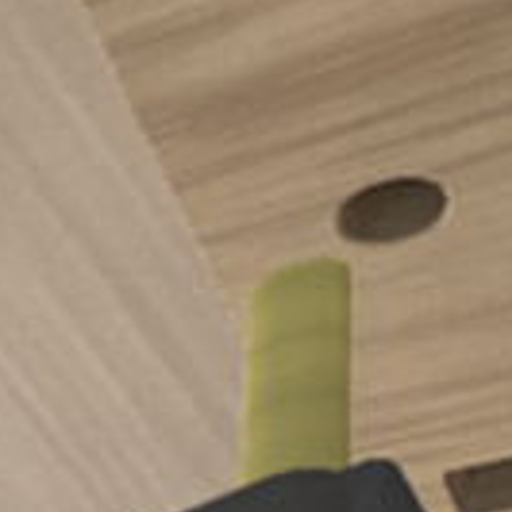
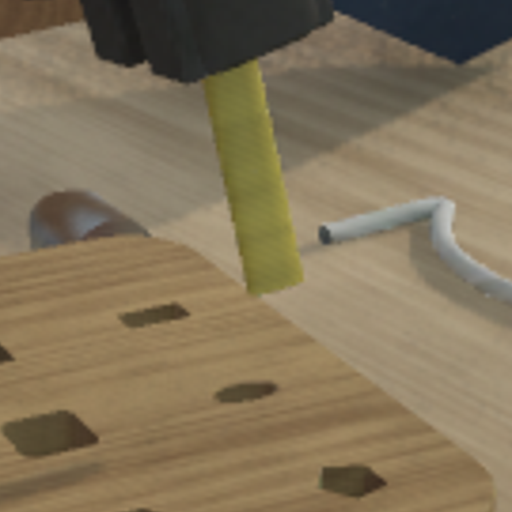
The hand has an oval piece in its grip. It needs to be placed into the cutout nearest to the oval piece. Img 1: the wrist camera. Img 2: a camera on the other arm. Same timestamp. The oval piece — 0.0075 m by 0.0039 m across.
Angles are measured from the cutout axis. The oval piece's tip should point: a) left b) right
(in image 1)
b
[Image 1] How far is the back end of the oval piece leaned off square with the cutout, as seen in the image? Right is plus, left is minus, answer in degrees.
14°
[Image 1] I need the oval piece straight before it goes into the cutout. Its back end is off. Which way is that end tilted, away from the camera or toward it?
Away from the camera.
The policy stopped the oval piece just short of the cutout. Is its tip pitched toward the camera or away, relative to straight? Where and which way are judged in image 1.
Its tip is pitched toward the camera.
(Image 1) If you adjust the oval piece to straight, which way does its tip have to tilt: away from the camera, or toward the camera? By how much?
Away from the camera, 9 degrees
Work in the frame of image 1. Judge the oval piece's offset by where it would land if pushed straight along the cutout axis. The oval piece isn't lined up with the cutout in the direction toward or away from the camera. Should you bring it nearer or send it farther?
Farther
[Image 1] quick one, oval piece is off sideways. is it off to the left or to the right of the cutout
to the left
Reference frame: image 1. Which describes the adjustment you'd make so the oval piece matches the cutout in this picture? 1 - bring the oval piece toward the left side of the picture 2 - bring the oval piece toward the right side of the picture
2
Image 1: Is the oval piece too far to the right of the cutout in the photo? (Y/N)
N
